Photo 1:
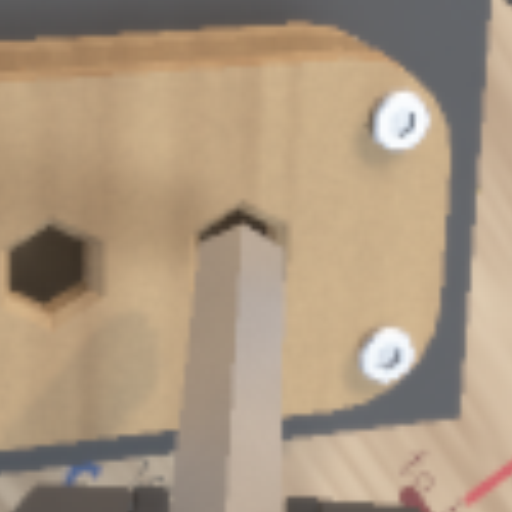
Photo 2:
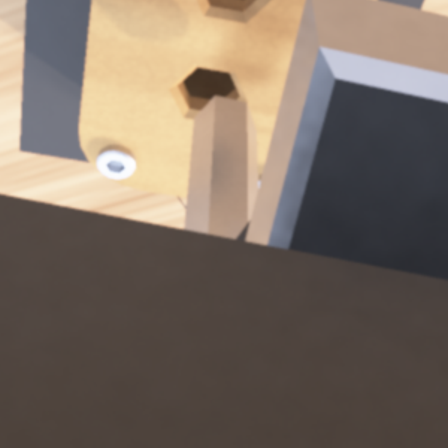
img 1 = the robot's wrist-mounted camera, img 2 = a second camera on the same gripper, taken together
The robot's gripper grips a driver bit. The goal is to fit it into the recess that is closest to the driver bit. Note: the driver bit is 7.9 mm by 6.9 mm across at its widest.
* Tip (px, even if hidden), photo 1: (239, 266)
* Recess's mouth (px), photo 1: (239, 256)
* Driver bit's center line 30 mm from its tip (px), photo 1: (229, 439)
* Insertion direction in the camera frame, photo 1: [-0.27, -0.35, 0.90]
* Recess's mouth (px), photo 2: (208, 95)
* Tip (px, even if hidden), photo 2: (225, 123)
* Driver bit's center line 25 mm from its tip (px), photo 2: (222, 217)
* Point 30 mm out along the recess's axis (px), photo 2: (194, 274)
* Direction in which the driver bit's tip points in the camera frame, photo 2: [-0.01, -0.56, 0.83]
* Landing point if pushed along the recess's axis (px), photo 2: (228, 83)
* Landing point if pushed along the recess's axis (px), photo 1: (212, 236)
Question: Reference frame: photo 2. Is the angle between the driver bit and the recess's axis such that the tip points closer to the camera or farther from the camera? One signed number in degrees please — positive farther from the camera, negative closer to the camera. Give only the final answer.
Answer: +20
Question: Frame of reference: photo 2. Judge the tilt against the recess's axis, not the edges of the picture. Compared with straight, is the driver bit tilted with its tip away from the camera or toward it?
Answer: It's tilted with its tip away from the camera.
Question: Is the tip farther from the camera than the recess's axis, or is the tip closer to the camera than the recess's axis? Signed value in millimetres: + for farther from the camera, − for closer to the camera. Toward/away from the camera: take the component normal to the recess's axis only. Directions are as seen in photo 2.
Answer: -2
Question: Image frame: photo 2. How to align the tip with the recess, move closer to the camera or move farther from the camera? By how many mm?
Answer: Farther, 2 mm
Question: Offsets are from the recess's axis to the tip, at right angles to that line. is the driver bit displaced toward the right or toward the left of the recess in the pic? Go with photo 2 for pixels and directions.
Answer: toward the right
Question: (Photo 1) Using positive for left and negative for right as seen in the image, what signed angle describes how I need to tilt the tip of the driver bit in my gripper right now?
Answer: 20°
